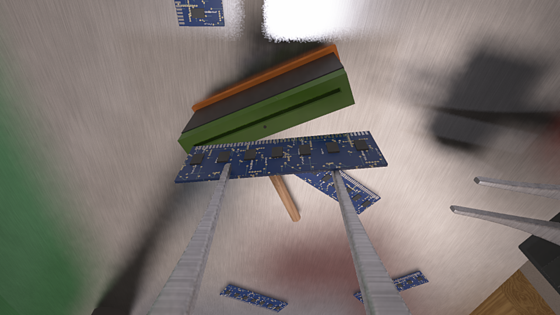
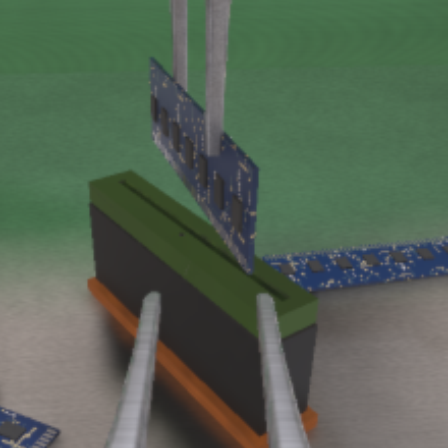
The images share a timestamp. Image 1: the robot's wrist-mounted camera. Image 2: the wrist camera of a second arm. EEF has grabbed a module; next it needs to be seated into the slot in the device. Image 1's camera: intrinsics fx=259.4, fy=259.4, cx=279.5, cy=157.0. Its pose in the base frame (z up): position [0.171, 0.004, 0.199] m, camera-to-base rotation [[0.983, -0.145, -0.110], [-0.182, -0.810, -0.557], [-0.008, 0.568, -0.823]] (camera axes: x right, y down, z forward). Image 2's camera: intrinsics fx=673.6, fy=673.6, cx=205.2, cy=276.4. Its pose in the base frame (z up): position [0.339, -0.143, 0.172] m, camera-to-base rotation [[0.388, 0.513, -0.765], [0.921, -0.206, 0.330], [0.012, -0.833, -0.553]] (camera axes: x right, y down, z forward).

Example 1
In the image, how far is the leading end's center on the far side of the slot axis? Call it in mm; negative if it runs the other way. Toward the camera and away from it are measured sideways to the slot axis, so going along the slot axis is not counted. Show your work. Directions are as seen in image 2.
Image 2: leading end at (193, 194), slot at (192, 231)
Image 1: leading end at (278, 139), slot at (261, 120)
Let g be the gap along the axis, d the offset away from image 2's camera, and s the offset to the right in image 2
s ≈ 0.3 mm
In image 2 it looks 11.9 mm out along the axis: 0.87 g + 0.5 d = 11.9
In image 1 it looks 11.0 mm across the axis (right is positive): -1.0 d + 0.03 s = 11.0
Solving: g = 20.0 mm, d = -11.0 mm
Answer: -11.0
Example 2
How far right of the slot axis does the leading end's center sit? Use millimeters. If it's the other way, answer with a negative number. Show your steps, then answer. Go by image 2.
Leading end at (193, 194), slot at (192, 231)
Gap along the axis ≈ 20.0 mm
Pushed straight in, it lands at (193, 247)
Its miss has a component of 0.8 px right
Scale that way ≈ 2.88 px/mm
Offset = 0.8 / 2.88 = 0.3 mm
Answer: 0.3
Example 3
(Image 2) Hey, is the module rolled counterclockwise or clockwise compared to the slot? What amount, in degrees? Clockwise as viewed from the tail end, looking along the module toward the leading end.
Clockwise, 17°
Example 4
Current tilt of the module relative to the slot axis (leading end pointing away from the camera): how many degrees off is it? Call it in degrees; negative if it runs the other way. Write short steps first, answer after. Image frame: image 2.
If it were straight, the module would be seen about 63° from end-on
It's seen about 63° from end-on
Its tail end leans 63 - 63 = 0°
Answer: 0
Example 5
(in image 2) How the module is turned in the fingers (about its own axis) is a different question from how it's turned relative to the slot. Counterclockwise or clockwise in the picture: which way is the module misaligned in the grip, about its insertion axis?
counterclockwise
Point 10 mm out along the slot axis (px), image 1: (260, 128)
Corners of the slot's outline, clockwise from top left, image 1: (195, 144), (336, 89), (337, 93), (197, 147)
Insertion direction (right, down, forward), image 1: [0.01, -0.57, 0.82]
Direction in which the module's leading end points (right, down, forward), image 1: [0.01, -0.57, 0.82]
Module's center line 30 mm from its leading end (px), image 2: (193, 104)
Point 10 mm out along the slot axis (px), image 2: (192, 206)
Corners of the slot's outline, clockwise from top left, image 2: (122, 183), (127, 181), (284, 294), (278, 296)
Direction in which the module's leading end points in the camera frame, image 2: [-0.01, 0.83, 0.55]
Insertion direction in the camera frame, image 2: [-0.01, 0.83, 0.55]
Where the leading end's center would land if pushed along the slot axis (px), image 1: (279, 123)
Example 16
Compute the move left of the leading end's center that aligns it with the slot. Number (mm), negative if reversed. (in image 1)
11.0
